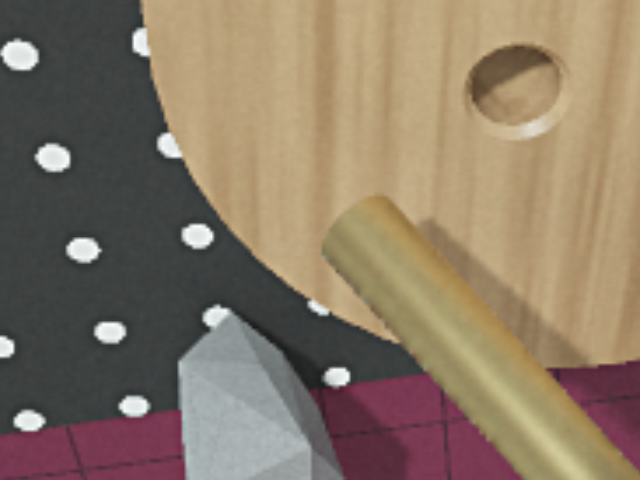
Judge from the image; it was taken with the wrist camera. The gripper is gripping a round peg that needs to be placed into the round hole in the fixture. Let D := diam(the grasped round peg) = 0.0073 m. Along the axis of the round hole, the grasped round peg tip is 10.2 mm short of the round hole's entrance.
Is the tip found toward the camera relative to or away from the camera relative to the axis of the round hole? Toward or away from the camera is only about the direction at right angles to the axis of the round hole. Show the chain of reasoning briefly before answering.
Tip at (358, 229), round hole at (518, 92)
Gap along the axis ≈ 10.2 mm
Pushed straight in, it lands at (339, 149)
Its miss has a component of 13.6 px away from the camera
Scale that way ≈ 10.04 px/mm
Offset = 13.6 / 10.04 = 1.4 mm
=> Away
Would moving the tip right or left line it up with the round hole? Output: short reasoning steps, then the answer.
Tip at (358, 229), round hole at (518, 92)
Gap along the axis ≈ 10.2 mm
Pushed straight in, it lands at (339, 149)
Its miss has a component of 187.8 px left
Scale that way ≈ 11.87 px/mm
Offset = 187.8 / 11.87 = 15.8 mm
=> Right
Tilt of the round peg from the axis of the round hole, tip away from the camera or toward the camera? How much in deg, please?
21 degrees toward
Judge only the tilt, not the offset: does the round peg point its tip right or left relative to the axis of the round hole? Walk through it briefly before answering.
Tip at (358, 229)
20 mm back along its center line: (517, 405)
If it were straight, that would be at (399, 406)
The difference has a component of 111.5 px right
At about 12.93 px/mm, that's 111.5 / 12.93 = 8.6 mm
Its back end leans asin(8.6 / 20) = 25° that way, so its tip points left
=> Left
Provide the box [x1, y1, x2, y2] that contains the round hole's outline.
[472, 52, 563, 131]
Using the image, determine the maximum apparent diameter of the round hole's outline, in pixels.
92
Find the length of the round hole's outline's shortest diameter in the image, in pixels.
78
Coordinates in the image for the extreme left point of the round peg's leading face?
(323, 256)
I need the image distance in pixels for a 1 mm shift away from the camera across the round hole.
10.1
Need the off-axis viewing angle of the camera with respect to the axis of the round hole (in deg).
38
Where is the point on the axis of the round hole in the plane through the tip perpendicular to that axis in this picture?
(543, 170)
